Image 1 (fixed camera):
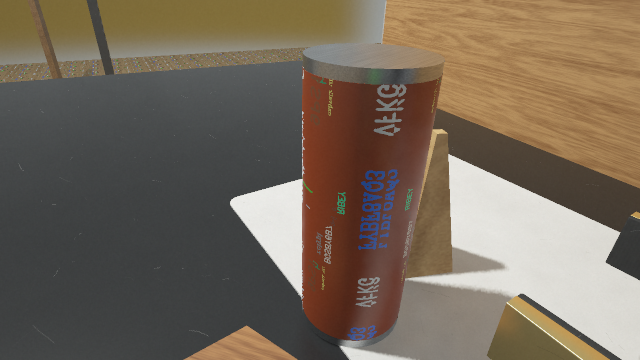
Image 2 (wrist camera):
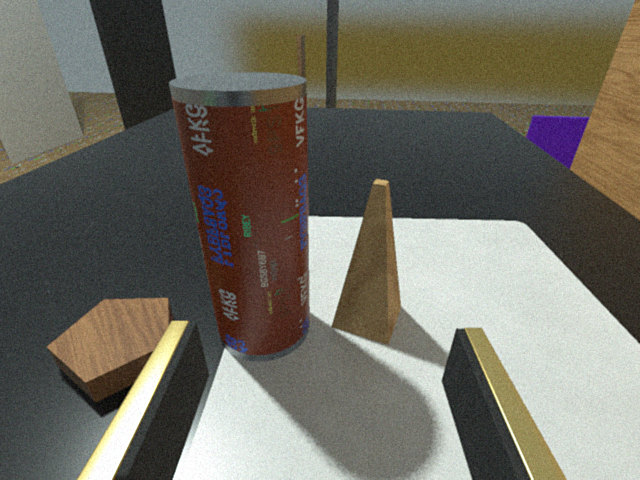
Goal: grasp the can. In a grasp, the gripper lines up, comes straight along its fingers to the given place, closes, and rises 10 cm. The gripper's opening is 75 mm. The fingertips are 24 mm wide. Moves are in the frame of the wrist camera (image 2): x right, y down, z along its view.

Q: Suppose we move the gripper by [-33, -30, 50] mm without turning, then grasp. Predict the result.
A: A finger catches its edge, and pushes it aside.

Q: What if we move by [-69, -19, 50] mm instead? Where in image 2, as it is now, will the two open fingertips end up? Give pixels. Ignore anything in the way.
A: [86, 274] and [252, 277]

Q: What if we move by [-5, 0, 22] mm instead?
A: [208, 331] and [412, 336]

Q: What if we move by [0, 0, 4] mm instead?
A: [208, 345] and [442, 350]

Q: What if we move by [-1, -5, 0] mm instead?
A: [201, 334] and [445, 340]

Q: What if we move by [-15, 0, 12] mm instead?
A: [171, 338] and [390, 343]

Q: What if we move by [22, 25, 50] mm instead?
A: [289, 369] and [457, 373]

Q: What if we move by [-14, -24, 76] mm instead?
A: [223, 259] and [367, 261]

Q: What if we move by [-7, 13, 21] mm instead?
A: [205, 366] and [409, 371]
